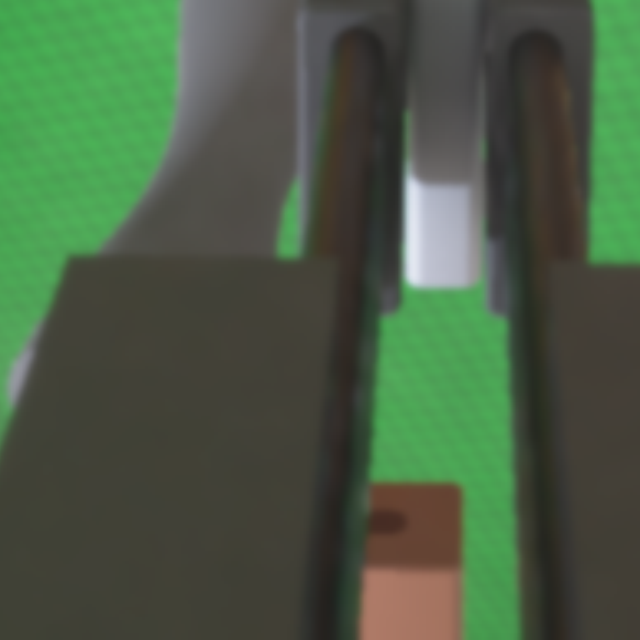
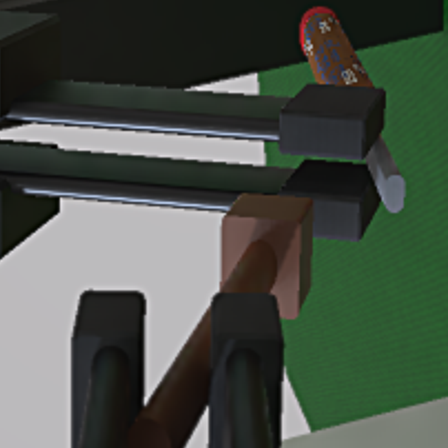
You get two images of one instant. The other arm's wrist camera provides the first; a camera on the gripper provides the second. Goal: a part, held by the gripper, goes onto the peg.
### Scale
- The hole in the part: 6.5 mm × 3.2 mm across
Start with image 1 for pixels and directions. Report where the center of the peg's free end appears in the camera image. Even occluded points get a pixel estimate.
[443, 274]

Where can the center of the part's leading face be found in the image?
[367, 521]

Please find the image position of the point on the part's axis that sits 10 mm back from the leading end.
[369, 631]

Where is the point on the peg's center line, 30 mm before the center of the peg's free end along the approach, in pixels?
[441, 532]

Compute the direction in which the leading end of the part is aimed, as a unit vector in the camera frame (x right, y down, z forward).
[-0.01, -0.96, -0.28]

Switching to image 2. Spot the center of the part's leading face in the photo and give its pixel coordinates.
[275, 241]

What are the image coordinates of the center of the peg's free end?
[394, 193]

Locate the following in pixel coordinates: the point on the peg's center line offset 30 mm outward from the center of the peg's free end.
[421, 250]

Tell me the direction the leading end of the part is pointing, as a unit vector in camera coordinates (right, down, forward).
[0.21, -0.20, 0.96]

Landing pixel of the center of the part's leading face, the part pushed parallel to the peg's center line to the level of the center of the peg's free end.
[272, 226]

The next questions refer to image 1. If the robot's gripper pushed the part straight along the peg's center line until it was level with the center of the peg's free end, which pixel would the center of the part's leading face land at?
[366, 442]

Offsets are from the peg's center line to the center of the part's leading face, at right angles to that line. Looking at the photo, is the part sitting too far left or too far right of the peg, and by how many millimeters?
Too far left, 6.1 mm

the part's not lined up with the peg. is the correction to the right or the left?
to the right

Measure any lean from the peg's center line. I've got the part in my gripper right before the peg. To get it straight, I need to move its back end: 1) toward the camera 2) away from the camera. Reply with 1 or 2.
2

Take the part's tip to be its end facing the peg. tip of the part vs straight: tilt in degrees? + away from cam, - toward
+12°

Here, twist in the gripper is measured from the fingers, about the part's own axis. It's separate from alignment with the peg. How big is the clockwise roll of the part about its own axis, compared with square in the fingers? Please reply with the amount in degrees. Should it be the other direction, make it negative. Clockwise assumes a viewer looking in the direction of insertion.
0

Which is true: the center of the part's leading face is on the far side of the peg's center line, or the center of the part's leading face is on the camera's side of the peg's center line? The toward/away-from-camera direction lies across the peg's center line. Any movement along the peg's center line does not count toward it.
camera's side

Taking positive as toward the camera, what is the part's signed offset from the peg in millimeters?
+19.1 mm

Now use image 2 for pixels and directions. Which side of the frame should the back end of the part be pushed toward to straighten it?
Right

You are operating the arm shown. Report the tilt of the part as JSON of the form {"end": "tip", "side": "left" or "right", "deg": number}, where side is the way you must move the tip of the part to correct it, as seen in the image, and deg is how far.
{"end": "tip", "side": "left", "deg": 11}
